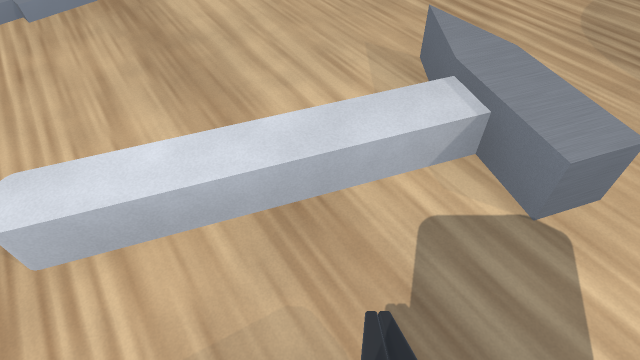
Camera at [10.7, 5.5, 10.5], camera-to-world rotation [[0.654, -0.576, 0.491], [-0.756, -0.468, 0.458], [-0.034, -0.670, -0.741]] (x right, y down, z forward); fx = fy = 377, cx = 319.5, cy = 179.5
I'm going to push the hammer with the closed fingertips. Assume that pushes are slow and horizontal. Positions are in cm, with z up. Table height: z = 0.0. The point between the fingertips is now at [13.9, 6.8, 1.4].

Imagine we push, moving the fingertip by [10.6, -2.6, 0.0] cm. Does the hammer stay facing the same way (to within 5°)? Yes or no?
No

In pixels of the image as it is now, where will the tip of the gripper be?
[617, 145]
